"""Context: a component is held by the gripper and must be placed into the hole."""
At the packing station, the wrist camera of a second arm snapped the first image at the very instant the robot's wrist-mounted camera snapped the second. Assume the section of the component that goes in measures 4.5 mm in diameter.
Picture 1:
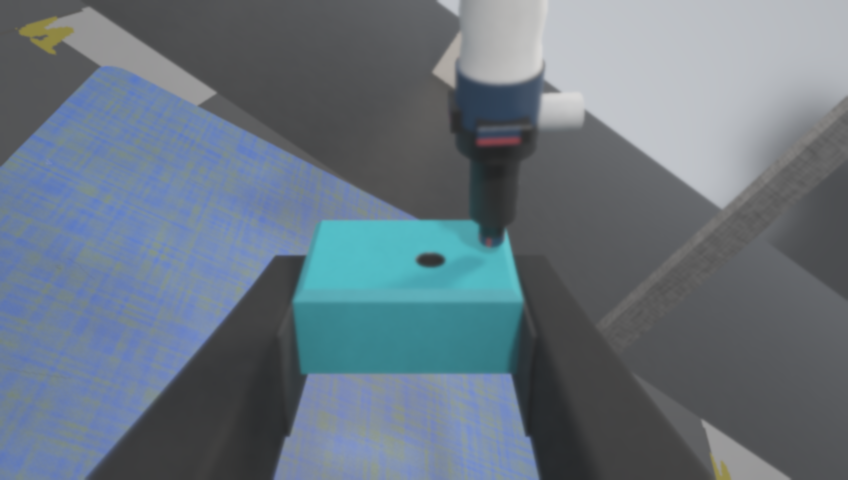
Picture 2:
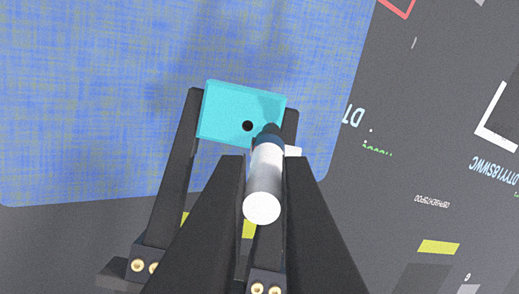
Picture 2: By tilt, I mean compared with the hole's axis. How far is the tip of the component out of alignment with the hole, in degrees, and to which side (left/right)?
4 degrees, right
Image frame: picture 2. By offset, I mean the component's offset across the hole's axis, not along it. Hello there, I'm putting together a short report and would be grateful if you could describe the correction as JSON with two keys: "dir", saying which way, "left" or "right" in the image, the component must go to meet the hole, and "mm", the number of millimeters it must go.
{"dir": "left", "mm": 10.5}
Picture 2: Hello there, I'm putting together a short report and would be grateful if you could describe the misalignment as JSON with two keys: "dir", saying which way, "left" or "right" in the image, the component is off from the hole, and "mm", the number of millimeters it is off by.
{"dir": "right", "mm": 10.5}
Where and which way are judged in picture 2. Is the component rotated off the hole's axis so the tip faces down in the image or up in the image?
Up
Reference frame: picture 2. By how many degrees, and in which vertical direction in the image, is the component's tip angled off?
10° up
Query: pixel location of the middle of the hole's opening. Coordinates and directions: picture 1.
(430, 259)
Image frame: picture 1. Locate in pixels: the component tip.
(491, 239)
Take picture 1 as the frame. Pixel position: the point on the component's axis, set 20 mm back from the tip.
(496, 137)
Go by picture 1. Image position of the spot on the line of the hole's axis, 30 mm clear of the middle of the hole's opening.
(431, 82)
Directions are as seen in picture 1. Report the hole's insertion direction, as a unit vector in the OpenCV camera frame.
[0.00, 0.87, 0.49]
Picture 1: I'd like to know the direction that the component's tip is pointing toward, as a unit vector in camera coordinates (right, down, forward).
[0.03, 0.76, 0.64]
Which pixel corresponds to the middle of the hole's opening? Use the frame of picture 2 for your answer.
(247, 125)
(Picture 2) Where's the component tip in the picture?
(271, 126)
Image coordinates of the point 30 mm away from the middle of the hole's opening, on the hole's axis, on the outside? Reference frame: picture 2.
(245, 140)
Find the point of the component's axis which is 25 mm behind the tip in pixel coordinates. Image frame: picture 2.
(268, 150)
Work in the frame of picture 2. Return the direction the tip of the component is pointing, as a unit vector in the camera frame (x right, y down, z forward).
[0.08, -0.38, 0.92]
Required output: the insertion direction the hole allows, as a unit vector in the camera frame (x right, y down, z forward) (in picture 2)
[0.00, -0.21, 0.98]
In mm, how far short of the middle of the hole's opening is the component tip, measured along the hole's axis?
2.6 mm
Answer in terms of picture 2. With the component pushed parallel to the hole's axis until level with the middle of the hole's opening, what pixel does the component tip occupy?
(271, 125)
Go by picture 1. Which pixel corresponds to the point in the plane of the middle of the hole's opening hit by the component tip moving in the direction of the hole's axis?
(490, 252)
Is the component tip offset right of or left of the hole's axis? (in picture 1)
Right
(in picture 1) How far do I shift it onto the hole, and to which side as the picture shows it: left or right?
10.0 mm to the left
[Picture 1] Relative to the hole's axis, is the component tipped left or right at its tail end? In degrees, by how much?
1 degree left
